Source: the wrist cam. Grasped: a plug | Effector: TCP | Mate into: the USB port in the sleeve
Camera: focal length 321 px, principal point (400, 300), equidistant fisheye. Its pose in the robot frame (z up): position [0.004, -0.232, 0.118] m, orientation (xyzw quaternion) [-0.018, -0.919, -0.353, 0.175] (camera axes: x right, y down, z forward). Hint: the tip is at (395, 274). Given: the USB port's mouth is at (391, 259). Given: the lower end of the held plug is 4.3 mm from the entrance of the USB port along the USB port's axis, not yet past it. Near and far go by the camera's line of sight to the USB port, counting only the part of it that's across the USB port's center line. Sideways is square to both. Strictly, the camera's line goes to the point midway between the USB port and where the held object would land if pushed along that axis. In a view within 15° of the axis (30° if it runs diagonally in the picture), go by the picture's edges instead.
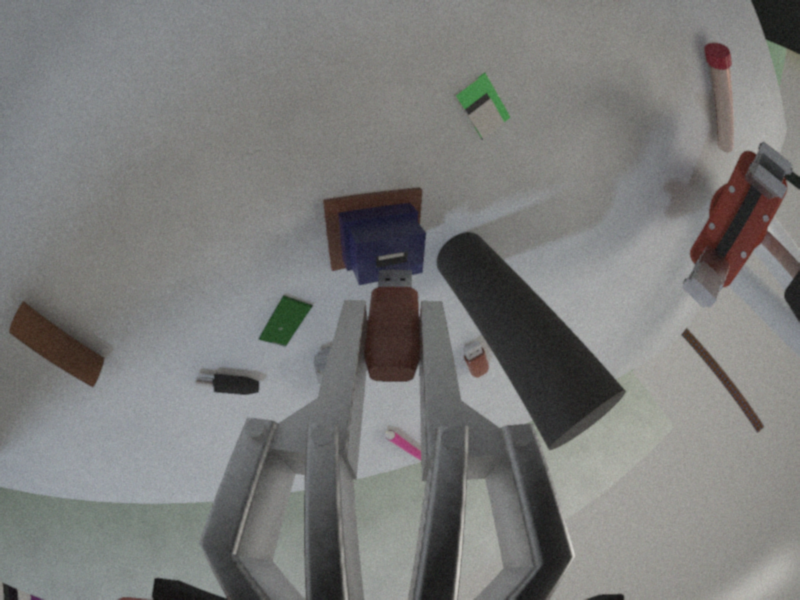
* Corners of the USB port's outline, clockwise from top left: (375, 256), (407, 251), (407, 262), (375, 267)
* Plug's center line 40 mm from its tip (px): (391, 363)
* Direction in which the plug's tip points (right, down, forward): [0.02, -0.68, 0.74]
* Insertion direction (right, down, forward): [-0.33, -0.64, 0.69]
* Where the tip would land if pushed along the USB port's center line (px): (391, 267)
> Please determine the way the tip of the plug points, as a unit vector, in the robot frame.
[-0.35, -0.03, -0.94]
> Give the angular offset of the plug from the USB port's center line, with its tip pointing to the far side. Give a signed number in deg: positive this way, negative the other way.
8.4
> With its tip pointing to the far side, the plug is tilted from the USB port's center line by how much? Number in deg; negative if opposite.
8.4
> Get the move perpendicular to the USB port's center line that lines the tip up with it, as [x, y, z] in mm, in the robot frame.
[0.3, -3.9, 0.0]
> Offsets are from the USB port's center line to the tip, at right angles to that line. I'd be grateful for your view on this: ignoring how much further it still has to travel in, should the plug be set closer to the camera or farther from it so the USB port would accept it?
closer
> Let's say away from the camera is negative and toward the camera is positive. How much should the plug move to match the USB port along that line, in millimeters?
+3.6 mm
